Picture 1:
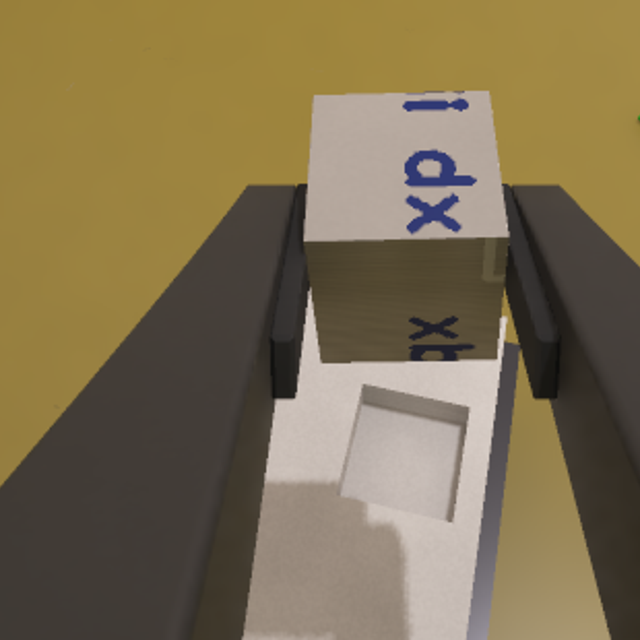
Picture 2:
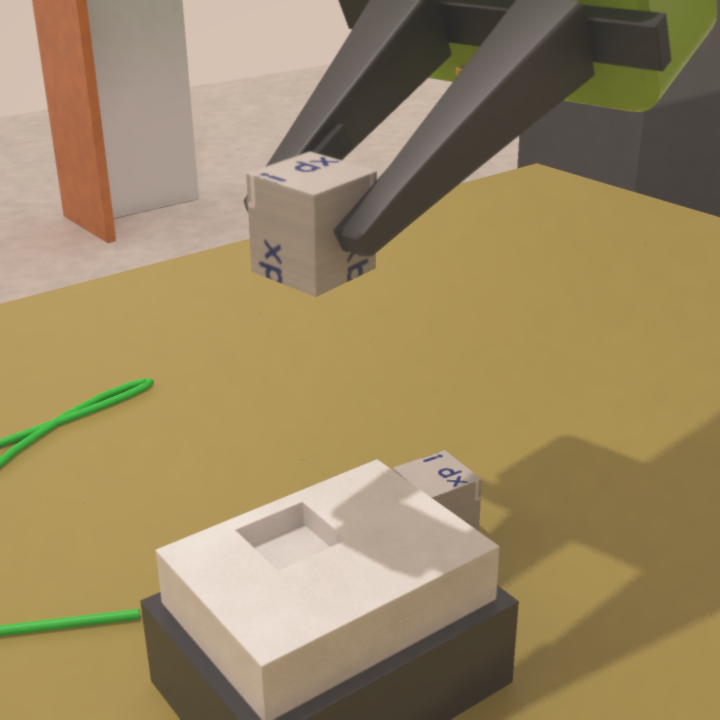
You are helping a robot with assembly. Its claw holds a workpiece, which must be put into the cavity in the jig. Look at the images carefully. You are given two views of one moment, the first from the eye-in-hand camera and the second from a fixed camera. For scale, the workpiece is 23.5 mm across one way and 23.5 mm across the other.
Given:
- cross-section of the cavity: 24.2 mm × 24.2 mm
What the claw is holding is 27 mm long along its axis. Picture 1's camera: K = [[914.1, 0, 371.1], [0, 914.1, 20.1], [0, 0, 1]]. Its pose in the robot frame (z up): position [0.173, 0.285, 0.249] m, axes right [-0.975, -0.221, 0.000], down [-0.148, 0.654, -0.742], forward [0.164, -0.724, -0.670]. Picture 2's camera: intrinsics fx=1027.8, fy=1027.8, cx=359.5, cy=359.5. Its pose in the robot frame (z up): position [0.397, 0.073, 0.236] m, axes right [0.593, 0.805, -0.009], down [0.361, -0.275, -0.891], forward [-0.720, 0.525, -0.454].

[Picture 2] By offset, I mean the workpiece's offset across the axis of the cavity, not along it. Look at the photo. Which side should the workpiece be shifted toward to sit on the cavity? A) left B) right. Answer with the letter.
A

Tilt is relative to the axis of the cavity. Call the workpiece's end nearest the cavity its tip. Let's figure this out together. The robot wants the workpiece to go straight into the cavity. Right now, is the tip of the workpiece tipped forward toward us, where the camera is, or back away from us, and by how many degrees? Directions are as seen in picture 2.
Back away from us, 2 degrees.

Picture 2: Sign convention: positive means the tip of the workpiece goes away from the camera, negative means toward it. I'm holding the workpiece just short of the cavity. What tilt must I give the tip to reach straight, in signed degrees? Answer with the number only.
-2

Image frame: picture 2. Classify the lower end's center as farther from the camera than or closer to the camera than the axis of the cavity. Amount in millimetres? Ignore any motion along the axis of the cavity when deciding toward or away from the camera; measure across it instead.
Farther, 6.3 mm

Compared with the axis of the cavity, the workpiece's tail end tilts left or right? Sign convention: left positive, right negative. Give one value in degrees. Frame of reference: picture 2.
-1

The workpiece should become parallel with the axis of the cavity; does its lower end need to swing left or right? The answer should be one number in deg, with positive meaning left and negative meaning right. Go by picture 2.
-1

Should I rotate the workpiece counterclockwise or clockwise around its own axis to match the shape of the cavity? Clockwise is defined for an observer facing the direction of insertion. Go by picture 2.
Clockwise
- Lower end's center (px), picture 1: [406, 285]
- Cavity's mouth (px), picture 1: [405, 449]
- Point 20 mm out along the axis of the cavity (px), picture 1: [407, 405]
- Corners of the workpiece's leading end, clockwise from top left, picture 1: [327, 220], [480, 216], [496, 360], [321, 363]
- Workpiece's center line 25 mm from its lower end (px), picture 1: [403, 171]
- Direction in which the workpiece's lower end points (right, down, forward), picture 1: [0.04, 0.76, 0.65]
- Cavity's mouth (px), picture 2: [290, 534]
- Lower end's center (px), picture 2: [313, 270]
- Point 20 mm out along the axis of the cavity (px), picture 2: [287, 478]
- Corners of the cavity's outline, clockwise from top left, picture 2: [234, 529], [302, 501], [347, 539], [278, 570]
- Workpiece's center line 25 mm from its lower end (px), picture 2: [312, 180]
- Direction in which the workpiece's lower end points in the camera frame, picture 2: [0.00, 0.87, 0.49]
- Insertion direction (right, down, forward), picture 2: [0.01, 0.89, 0.45]
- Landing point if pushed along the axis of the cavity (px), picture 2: [321, 520]
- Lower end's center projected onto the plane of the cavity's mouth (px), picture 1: [396, 505]

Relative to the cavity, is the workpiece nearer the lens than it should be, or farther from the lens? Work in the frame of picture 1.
Nearer

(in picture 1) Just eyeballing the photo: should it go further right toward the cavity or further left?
It should go further right.

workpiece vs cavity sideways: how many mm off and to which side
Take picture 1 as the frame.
1.3 mm, left
